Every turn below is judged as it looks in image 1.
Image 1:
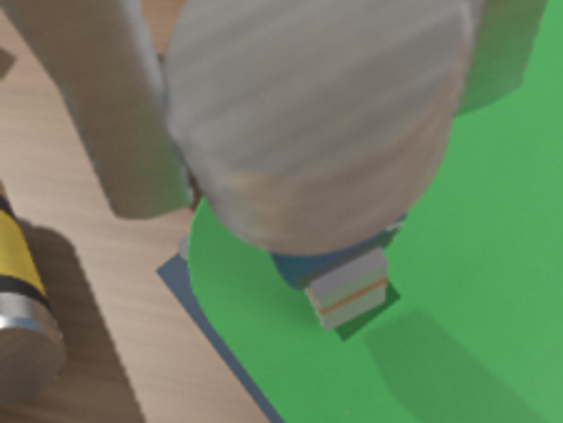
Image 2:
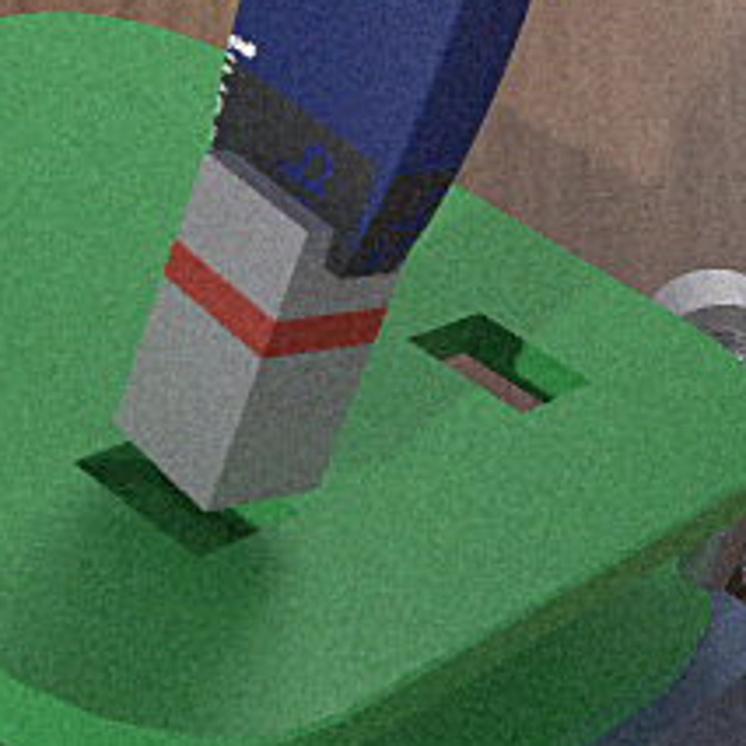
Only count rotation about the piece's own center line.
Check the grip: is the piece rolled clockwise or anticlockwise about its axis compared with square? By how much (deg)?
6 degrees anticlockwise
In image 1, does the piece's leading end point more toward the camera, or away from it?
Away
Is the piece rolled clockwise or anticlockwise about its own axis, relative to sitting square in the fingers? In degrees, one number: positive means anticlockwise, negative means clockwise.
6
